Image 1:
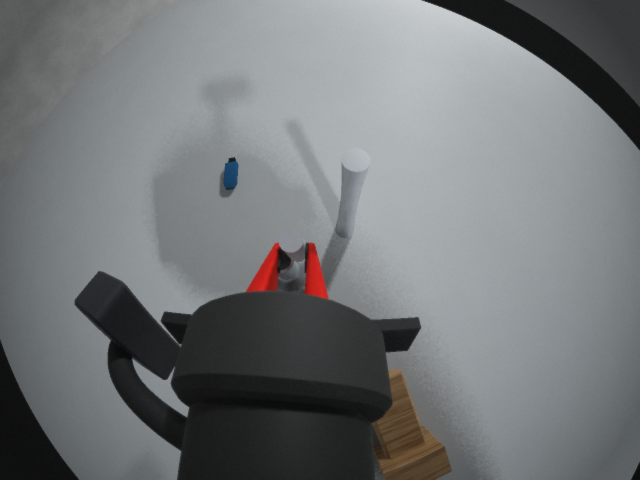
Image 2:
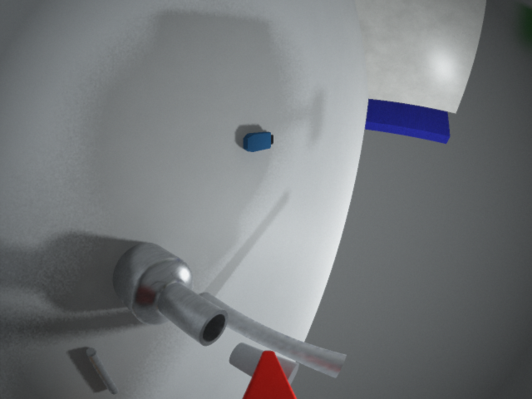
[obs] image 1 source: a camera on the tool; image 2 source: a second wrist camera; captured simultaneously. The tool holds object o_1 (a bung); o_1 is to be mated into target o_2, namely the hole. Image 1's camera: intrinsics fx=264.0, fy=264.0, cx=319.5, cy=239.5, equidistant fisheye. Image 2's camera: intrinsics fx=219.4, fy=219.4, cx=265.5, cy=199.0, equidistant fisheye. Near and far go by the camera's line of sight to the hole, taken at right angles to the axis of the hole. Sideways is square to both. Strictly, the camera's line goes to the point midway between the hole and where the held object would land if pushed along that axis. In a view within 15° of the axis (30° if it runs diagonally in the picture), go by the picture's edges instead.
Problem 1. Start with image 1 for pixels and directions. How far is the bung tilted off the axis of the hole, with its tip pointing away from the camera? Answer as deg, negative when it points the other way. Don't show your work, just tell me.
-2

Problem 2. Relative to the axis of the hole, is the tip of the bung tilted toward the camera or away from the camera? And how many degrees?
2° toward
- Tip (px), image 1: (298, 253)
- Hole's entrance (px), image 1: (281, 260)
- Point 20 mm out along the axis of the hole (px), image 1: (275, 251)
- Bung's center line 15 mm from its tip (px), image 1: (294, 245)
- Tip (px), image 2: (237, 353)
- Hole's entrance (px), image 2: (214, 328)
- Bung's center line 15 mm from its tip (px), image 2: (269, 369)
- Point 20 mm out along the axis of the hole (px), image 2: (259, 353)
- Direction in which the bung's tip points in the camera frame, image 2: [-0.87, -0.14, 0.48]
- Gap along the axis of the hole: 8.9 mm
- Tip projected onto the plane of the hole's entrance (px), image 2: (220, 343)
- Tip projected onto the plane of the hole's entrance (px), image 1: (300, 257)
